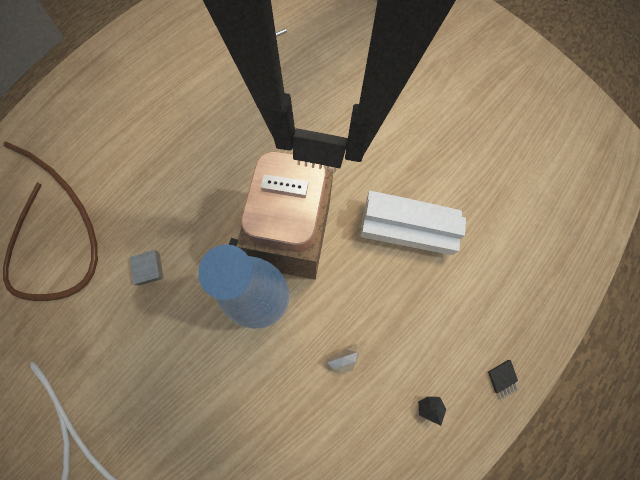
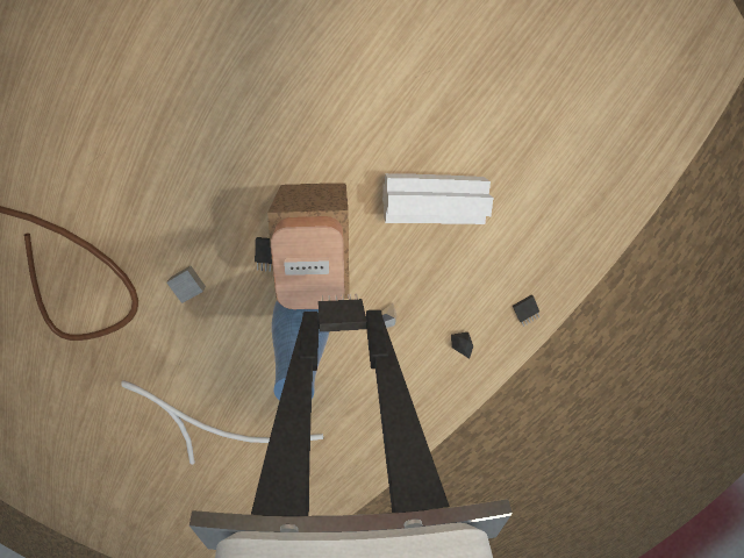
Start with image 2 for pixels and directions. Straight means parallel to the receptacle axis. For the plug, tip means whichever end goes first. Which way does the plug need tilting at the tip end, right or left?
Right
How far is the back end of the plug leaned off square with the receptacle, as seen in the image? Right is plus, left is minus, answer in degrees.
3.1°
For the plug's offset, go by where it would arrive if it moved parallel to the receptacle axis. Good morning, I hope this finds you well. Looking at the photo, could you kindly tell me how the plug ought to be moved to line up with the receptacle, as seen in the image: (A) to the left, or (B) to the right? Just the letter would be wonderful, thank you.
A
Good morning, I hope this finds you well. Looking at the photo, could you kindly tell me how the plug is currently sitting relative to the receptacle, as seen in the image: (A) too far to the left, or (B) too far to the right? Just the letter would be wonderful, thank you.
B
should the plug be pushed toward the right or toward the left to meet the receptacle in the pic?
toward the left
